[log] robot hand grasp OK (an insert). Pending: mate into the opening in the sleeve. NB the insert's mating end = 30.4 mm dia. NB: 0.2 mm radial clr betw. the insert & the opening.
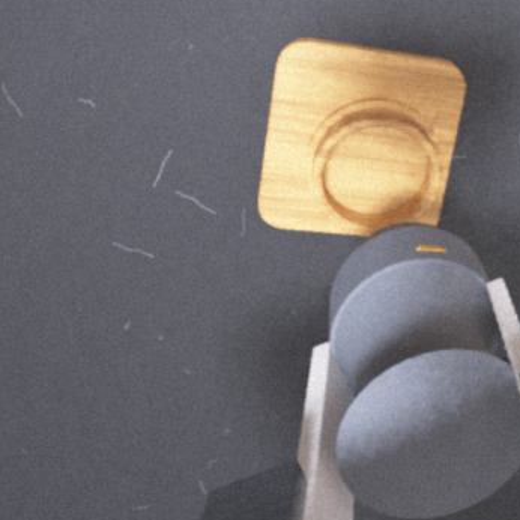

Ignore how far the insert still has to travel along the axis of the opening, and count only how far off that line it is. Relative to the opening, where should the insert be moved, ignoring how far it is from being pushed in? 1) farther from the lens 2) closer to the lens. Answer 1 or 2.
2
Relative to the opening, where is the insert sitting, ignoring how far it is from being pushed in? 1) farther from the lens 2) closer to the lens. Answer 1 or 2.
1
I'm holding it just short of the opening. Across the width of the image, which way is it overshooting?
To the right.
